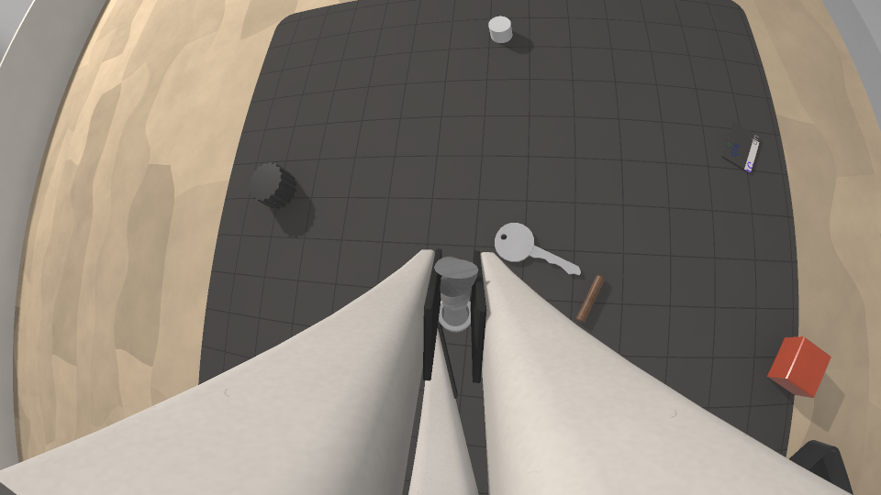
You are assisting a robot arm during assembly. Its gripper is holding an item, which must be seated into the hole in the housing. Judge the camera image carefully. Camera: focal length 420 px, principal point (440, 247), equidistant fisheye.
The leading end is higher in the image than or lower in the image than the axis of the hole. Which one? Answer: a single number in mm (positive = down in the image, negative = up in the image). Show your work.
Leading end at (454, 307), hole at (455, 312)
Gap along the axis ≈ 4.5 mm
Pushed straight in, it lands at (455, 308)
Its miss has a component of 4.5 px up in the image
Scale that way ≈ 2.85 px/mm
Offset = 4.5 / 2.85 = 1.6 mm
=> -1.6
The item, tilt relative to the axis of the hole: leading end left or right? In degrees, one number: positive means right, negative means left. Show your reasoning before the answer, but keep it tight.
Leading end at (454, 307)
50 mm back along its center line: (455, 287)
If it were straight, that would be at (452, 287)
The difference has a component of 3.1 px right
At about 4.54 px/mm, that's 3.1 / 4.54 = 0.7 mm
Its back end leans asin(0.7 / 50) = 1° that way, so its leading end points left
=> -1
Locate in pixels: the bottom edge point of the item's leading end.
(454, 315)
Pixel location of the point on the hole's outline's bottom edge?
(455, 326)
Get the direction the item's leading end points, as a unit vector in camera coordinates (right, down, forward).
[0.03, 0.23, 0.97]
